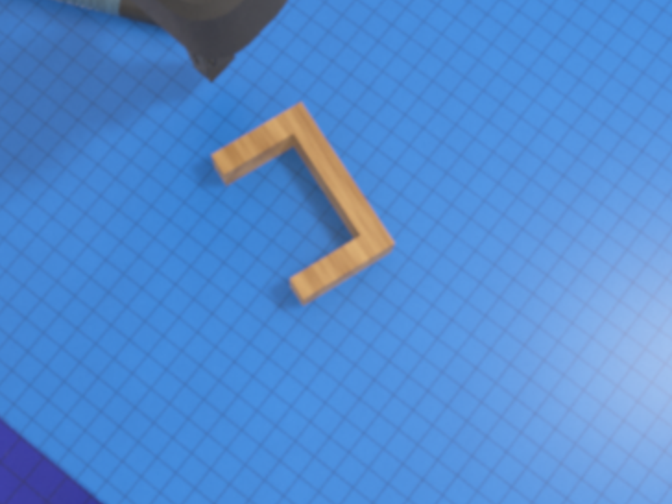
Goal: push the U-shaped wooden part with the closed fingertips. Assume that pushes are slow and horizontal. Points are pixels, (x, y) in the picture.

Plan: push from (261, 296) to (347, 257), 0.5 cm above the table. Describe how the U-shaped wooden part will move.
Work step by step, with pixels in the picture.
In the picture, it goes mostly right.
The center of mass is at (314, 196).
The push's line passes below the center of mass.
Pushing right, below the center of mass, turns it counterclockwise.
Answer: It slides, and turns counterclockwise by about 30° (seen from above).
